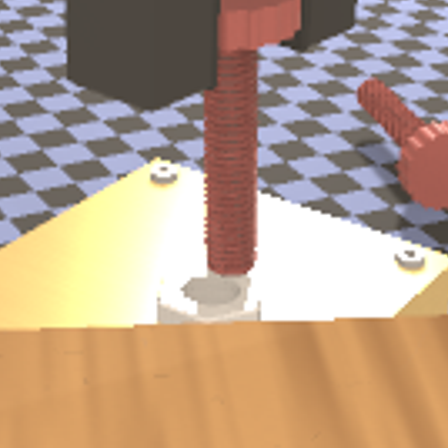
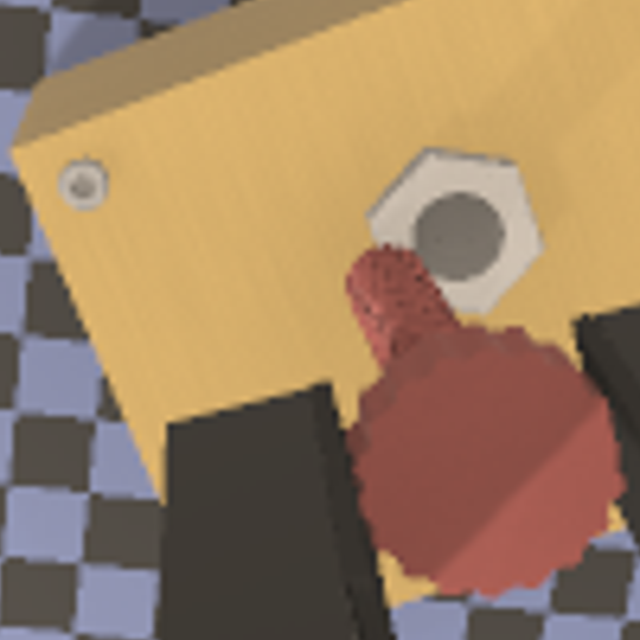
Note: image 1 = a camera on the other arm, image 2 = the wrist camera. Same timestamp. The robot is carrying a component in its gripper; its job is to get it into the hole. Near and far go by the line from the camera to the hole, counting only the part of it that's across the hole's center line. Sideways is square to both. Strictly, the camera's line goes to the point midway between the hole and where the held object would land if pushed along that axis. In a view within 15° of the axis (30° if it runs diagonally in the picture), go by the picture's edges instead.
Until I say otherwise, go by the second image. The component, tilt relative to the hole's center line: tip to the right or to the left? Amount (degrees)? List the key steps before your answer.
Tip at (385, 282)
30 mm back along its center line: (449, 400)
If it were straight, that would be at (427, 406)
The difference has a component of 23.5 px to the right
At about 12.84 px/mm, that's 23.5 / 12.84 = 1.8 mm
Its back end leans asin(1.8 / 30) = 3° that way, so its tip points to the left
Answer: 3° left

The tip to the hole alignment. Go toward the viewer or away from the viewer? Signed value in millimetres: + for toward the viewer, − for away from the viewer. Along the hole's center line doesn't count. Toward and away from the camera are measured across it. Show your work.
The second image: tip at (385, 282), hole at (457, 237)
The first image: tip at (231, 263), hole at (210, 289)
Let g be the gap along the axis, d the offset away from the second image's camera, and s the offset to the right in the second image
s ≈ -7.9 mm
In the second image it looks 0.9 mm out along the axis: 0.33 g + 0.94 d + 0.07 s = 0.9
In the first image it looks 4.1 mm out along the axis: 0.86 g + 0.26 d - 0.43 s = 4.1
Solving: g = 0.4 mm, d = 1.4 mm
Answer: 1.4
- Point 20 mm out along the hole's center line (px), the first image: (215, 166)
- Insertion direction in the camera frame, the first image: [-0.02, 0.83, 0.55]
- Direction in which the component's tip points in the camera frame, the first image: [0.02, 0.81, 0.59]
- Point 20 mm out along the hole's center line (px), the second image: (493, 308)
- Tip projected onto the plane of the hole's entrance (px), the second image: (385, 281)
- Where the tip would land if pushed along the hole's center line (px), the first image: (230, 265)

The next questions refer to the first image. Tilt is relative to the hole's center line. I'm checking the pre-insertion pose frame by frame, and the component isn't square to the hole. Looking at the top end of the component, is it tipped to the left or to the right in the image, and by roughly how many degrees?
To the left, about 2°
